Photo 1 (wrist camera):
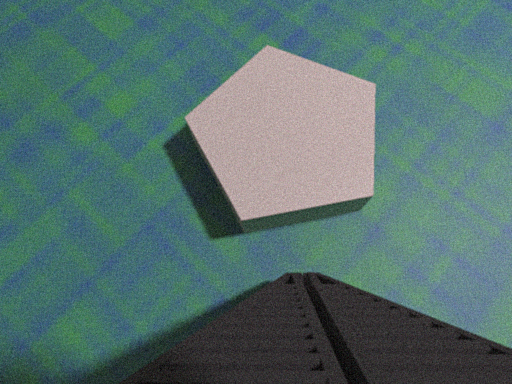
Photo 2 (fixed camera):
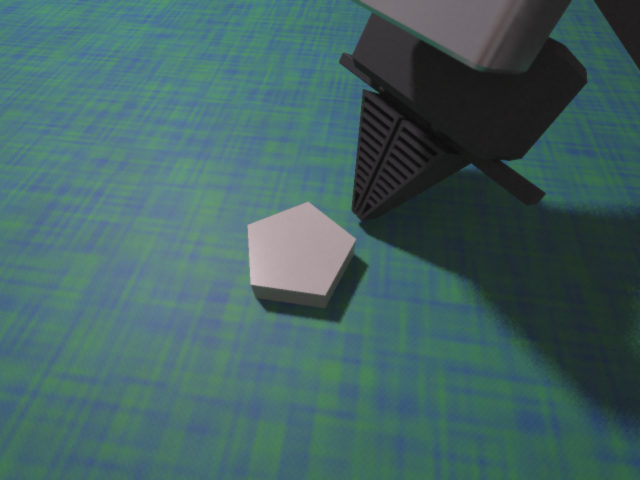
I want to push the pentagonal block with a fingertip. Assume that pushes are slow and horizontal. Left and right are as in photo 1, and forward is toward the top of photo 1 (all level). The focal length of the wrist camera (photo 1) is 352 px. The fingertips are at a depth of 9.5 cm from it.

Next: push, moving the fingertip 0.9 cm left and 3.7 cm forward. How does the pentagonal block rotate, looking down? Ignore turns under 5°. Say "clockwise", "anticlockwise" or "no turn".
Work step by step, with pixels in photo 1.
The push goes from (302, 298) to (267, 171).
In photo 1, it goes mostly up.
The center of mass is at (286, 139).
The push's line passes left of the center of mass.
Pushing up, left of the center of mass, turns it clockwise.
Answer: clockwise
